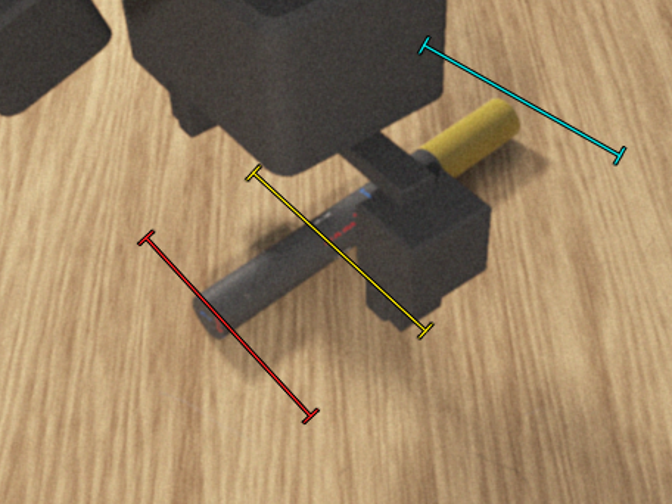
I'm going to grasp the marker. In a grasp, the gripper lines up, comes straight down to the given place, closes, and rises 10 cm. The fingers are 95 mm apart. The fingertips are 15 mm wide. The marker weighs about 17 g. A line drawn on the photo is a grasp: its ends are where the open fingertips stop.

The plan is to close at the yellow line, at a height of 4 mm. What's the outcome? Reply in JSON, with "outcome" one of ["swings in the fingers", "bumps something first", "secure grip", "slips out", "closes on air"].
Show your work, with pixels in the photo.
Open fingertips: (253, 172) and (425, 330)
Way in: clear.
The fingers overlap it by 12 mm from their tips.
Width at the pads: 16 mm
Once gripped, the pads press on it head-on.
Weight: about 17 g
Center of mass: (369, 208), 18 mm horizontally from the middle of where it's gripped
The pads can hold that.
Answer: {"outcome": "secure grip"}
